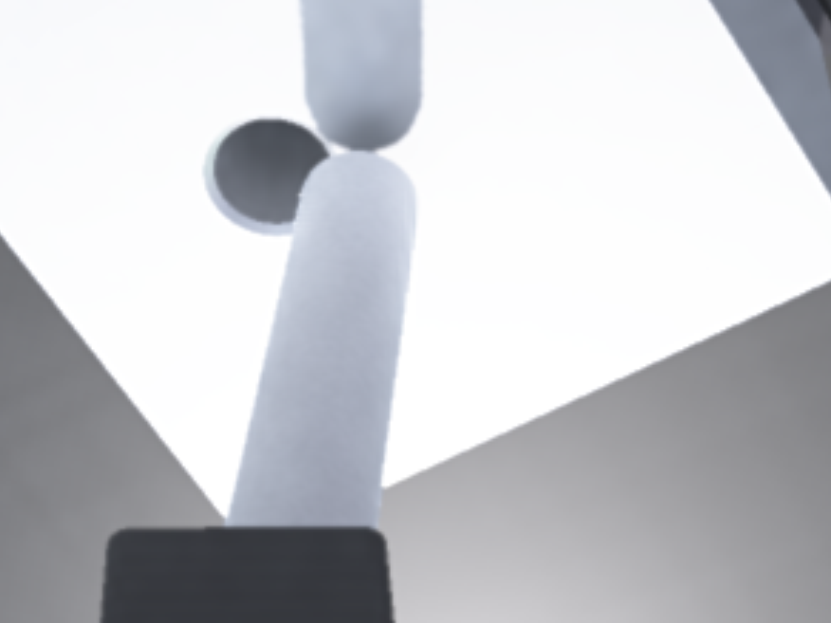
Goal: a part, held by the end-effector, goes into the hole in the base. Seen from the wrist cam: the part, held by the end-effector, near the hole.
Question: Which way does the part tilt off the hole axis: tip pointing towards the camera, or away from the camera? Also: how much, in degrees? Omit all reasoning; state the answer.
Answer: away, 2 degrees

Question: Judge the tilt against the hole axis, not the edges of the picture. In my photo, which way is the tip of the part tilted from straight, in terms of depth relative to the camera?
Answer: Away from the camera

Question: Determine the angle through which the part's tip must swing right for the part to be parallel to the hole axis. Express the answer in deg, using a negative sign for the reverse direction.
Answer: -1

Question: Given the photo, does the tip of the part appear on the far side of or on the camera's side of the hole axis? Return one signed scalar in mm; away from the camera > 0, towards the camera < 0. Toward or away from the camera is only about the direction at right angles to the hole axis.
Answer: -1.8

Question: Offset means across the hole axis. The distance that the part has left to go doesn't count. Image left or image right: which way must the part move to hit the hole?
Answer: Image left

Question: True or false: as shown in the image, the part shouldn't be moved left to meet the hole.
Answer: False
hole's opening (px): (272, 176)
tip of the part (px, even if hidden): (361, 199)
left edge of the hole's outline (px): (212, 165)
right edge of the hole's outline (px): (332, 187)
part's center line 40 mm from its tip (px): (316, 440)
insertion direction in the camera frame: [0.13, -0.50, 0.86]
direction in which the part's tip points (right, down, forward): [0.14, -0.46, 0.87]
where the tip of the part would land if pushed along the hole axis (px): (364, 175)
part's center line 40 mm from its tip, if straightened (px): (322, 458)
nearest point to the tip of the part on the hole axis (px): (266, 200)
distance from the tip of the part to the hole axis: 8.6 mm
